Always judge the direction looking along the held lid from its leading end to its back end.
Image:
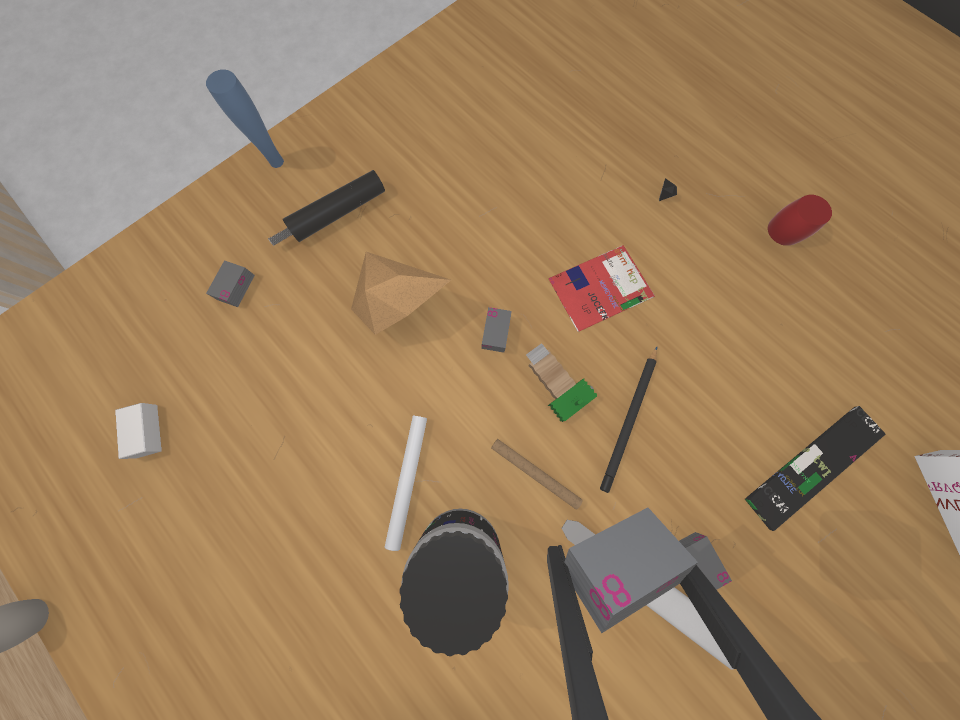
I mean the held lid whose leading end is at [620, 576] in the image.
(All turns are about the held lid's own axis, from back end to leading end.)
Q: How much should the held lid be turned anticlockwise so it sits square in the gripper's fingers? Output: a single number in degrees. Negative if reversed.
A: +25
